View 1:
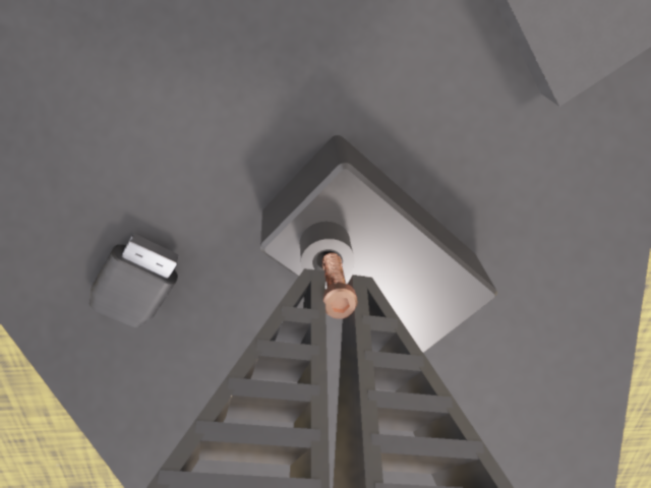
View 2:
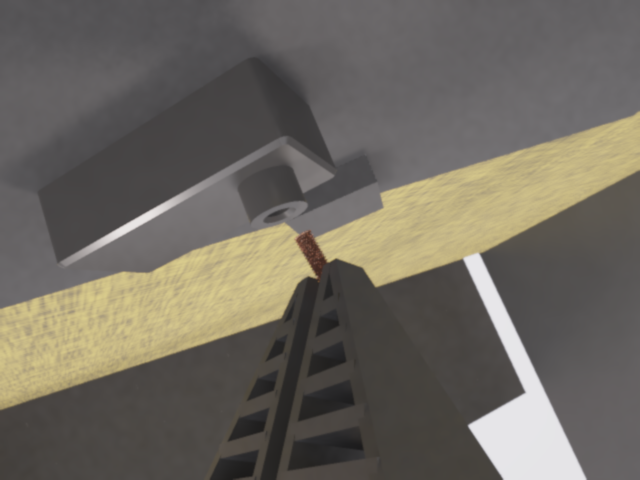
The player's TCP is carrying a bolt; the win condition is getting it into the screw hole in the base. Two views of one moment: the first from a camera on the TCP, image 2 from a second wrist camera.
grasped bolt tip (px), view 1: (331, 261)
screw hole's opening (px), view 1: (327, 262)
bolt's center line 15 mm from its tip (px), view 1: (337, 287)
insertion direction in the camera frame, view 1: [-0.07, -0.55, 0.83]
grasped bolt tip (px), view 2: (302, 234)
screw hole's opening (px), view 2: (279, 215)
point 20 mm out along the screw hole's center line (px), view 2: (308, 290)
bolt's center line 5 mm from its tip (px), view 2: (312, 251)
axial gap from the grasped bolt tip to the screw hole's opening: 6 mm
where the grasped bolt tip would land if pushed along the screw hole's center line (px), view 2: (293, 213)
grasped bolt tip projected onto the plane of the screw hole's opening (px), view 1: (329, 249)
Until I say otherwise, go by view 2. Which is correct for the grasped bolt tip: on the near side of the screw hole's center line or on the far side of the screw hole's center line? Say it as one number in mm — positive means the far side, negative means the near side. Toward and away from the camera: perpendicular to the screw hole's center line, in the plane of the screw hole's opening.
3
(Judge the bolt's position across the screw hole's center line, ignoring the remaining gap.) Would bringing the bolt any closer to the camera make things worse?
No
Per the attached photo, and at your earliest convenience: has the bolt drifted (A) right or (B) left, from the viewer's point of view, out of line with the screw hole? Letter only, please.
A
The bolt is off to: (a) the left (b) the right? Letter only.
b
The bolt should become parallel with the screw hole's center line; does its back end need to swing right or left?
left
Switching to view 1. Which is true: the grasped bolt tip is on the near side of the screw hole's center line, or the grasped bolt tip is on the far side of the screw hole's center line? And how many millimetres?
near side, 4 mm
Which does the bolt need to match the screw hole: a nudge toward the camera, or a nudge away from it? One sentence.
It needs a nudge away from the camera.
